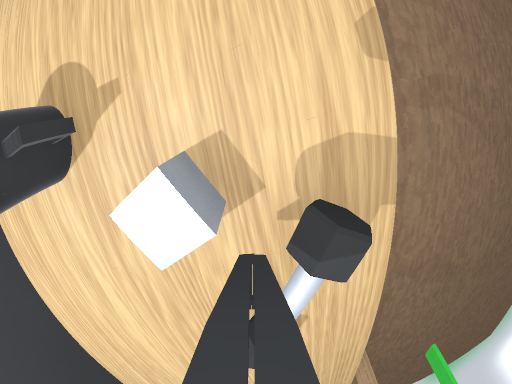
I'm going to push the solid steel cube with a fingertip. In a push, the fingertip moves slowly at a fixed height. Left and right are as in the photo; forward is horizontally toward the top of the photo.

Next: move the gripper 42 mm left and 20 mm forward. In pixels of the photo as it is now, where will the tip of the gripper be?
[182, 229]

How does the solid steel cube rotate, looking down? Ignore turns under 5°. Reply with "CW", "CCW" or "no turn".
no turn
